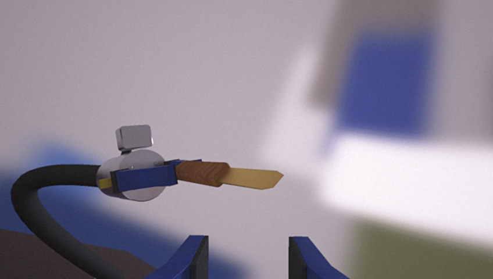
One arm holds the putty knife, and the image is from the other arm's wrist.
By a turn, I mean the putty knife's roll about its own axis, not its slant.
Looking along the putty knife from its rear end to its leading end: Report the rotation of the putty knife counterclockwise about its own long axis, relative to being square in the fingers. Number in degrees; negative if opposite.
-27

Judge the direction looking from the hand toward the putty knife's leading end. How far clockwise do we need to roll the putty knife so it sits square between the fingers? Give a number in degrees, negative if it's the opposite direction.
-27

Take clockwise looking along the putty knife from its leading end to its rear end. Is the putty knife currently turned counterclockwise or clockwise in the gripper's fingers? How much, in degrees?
counterclockwise, 27°
